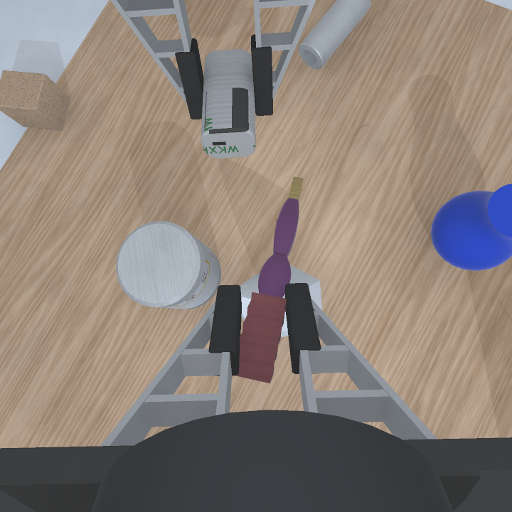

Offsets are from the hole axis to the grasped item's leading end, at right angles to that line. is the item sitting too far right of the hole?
yes

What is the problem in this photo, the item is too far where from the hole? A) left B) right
B

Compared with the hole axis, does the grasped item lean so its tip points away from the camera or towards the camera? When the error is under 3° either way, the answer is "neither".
Away

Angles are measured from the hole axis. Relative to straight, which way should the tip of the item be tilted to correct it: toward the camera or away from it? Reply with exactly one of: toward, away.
toward

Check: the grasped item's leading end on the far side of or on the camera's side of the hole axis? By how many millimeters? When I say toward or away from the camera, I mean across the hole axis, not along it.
20 mm to the far side

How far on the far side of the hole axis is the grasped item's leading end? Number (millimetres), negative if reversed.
20

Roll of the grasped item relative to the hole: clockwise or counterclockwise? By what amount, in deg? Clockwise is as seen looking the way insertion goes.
Hard to tell from this view: somewhere between 12° clockwise and 18° counterclockwise. A closer look or another angle would help.

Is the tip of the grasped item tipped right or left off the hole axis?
Right

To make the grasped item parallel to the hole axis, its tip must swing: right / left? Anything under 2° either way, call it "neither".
Left

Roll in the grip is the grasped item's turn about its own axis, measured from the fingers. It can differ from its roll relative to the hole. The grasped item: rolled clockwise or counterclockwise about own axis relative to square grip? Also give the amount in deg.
Can't tell exactly from this view: probably between 6° clockwise and 25° counterclockwise. A closer look or another angle would help.

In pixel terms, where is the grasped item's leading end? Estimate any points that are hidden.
x=298, y=178

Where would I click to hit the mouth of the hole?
x=219, y=143

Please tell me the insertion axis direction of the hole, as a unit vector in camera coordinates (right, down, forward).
[-0.02, -0.92, 0.40]

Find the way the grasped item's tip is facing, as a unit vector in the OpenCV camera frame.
[0.22, -0.75, 0.62]

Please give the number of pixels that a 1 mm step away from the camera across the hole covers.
2.0

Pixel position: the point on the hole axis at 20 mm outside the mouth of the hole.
x=217, y=192

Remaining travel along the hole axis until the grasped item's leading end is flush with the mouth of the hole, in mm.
1 mm

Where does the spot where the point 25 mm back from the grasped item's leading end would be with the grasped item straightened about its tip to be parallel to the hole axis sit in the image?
x=302, y=235

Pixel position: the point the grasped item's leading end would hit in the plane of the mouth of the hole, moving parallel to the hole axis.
x=298, y=175
